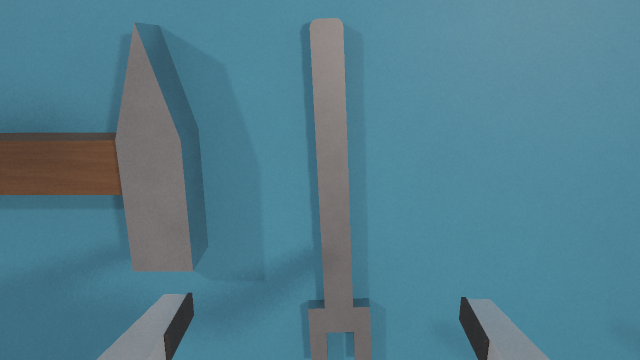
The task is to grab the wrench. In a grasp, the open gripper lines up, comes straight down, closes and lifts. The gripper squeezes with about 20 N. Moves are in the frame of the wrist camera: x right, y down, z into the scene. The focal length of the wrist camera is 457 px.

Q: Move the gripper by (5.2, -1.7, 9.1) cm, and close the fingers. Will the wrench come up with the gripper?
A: No

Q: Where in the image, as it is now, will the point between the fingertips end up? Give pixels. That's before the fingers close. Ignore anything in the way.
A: (422, 225)
